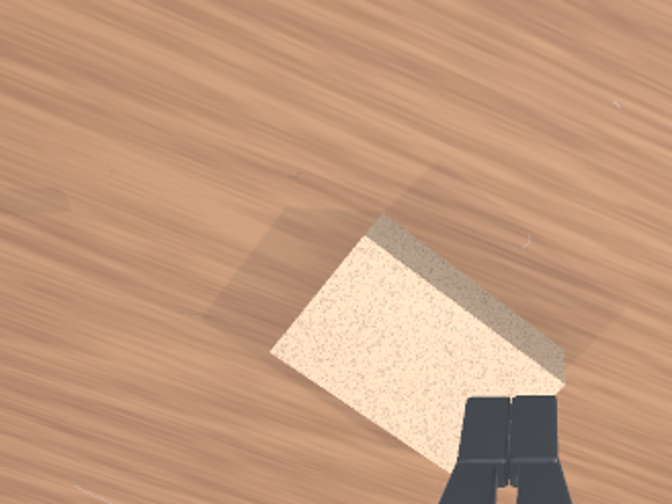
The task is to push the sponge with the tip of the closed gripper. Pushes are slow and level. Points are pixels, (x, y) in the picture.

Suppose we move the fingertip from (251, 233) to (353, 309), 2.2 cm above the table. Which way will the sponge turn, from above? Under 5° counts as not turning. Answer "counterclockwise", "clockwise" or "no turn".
no turn
